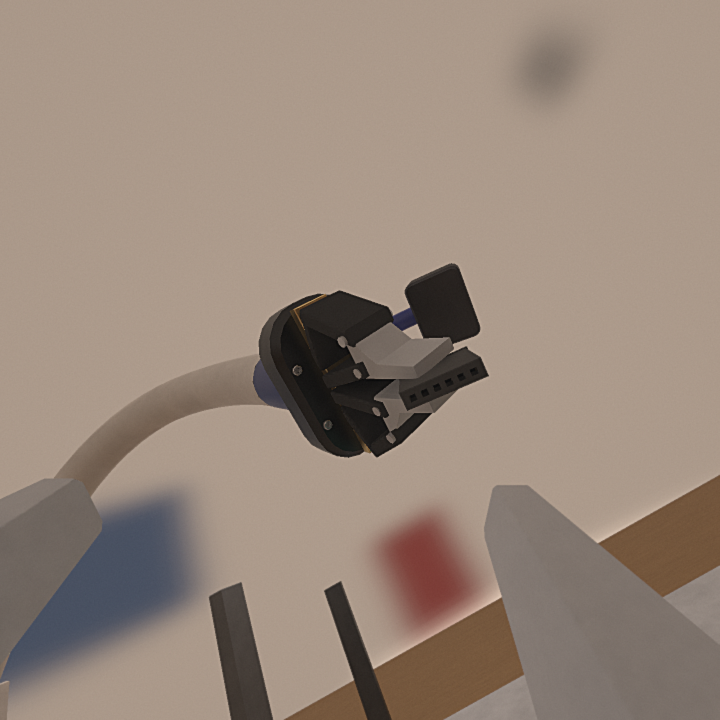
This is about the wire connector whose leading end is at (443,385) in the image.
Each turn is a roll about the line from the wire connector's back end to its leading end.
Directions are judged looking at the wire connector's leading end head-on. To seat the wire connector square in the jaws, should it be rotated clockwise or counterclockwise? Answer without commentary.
clockwise

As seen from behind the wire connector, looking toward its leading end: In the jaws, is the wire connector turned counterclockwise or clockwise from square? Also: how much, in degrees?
2 degrees clockwise

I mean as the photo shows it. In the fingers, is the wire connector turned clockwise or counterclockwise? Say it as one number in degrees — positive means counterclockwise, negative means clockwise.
2
